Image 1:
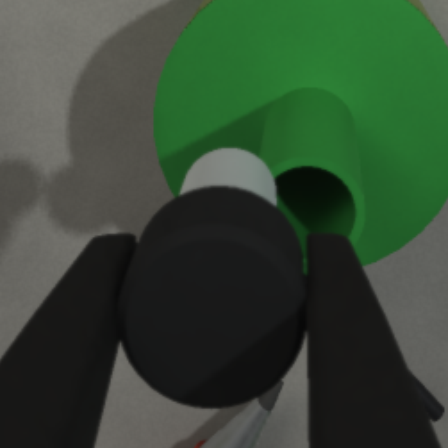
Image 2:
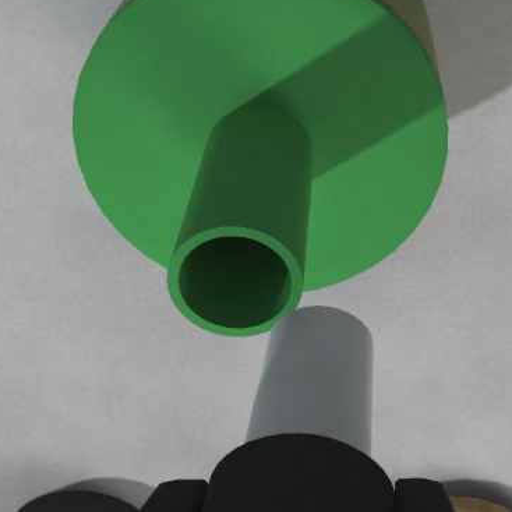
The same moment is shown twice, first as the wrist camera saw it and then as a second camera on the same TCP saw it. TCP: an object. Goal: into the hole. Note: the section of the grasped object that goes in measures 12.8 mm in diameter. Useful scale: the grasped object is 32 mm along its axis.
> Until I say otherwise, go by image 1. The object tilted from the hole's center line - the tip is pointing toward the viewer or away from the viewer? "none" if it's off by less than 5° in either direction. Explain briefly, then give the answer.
If it were straight, the object would be seen about 24° from end-on
It's seen about 21° from end-on
Its back end leans 24 - 21 = 3° toward the viewer, so its tip points away from the viewer
=> none

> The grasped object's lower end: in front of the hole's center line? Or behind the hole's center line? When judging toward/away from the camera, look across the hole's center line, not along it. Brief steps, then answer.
Image 1: tip at [229, 193], hole at [307, 212]
Image 2: tip at [321, 346], hole at [235, 283]
Let g be the gap along the axis, d the offset away from image 1's camera, and s the offset to the right in image 1
s ≈ -10.6 mm
In image 1 it looks -1.9 mm out along the axis: 0.42 g + 0.9 d + 0.09 s = -1.9
In image 2 it looks 5.4 mm out along the axis: 0.6 g - 0.8 d + 0.08 s = 5.4
Solving: g = 5.6 mm, d = -3.6 mm
=> in front

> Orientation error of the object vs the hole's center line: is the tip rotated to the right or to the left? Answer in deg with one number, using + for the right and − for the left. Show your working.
Tip at [229, 193]
30 mm back along its center line: [213, 313]
If it were straight, that would be at [195, 328]
The difference has a component of 15.4 px to the right
At about 10.56 px/mm, that's 15.4 / 10.56 = 1.5 mm
Its back end leans asin(1.5 / 30) = 3° that way, so its tip points to the left
=> -3
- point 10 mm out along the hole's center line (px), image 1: [306, 248]
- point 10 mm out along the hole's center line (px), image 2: [224, 339]
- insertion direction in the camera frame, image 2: [-0.02, -0.46, 0.89]
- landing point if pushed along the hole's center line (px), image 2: [322, 316]
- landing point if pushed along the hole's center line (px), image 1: [233, 176]

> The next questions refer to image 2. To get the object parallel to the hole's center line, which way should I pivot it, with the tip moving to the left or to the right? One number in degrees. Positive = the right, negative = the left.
-3
